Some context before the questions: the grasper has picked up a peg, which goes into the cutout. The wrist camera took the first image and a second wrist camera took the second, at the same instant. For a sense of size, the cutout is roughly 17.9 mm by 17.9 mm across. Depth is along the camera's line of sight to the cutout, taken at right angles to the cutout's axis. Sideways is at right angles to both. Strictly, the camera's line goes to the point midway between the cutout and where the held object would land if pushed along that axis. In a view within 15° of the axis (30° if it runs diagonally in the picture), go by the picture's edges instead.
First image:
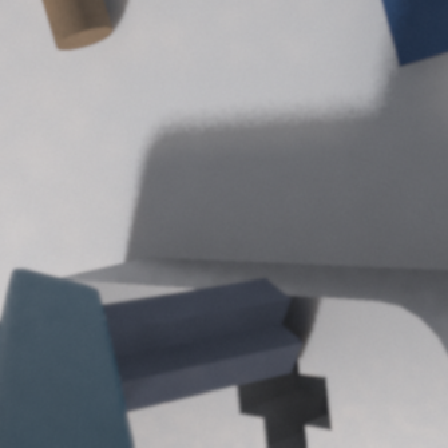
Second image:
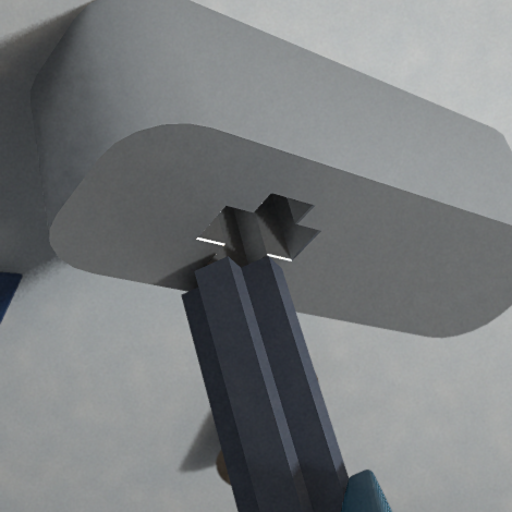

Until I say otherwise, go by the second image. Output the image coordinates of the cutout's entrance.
x=260, y=234
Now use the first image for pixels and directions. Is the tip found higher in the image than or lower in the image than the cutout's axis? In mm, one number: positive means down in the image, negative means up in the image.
-10.9
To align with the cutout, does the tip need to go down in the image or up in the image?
down
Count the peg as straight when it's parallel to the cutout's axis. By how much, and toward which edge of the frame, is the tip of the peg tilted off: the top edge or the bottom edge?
4.7° toward the bottom edge
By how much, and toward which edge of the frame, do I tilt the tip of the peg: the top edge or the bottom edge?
4.7° toward the top edge
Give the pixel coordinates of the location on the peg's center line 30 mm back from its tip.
x=126, y=355
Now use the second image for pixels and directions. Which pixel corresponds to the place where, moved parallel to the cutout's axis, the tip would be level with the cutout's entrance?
x=231, y=277
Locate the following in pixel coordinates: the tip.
x=232, y=281
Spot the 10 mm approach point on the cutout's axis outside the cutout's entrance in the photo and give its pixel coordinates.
x=274, y=285
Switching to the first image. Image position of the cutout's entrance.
x=281, y=396
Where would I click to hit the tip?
x=262, y=328
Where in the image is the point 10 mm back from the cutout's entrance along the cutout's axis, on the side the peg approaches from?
x=243, y=411
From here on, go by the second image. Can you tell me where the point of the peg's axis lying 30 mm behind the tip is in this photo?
x=280, y=447
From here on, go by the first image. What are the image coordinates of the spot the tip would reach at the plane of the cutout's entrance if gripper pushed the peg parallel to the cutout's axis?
x=266, y=327
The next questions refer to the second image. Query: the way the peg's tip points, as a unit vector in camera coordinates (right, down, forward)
[-0.34, -0.83, 0.44]
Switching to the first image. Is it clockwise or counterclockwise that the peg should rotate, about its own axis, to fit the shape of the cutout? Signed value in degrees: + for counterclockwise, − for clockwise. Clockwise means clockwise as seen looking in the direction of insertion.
+30.8
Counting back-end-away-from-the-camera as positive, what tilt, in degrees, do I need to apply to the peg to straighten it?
-3.4 degrees
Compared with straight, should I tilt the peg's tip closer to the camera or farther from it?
Farther from the camera.
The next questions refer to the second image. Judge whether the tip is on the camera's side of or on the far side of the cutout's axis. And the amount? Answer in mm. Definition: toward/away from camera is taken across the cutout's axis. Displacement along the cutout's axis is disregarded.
far side, 9.3 mm
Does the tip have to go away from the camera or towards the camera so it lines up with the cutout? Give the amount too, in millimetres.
towards, 9.3 mm
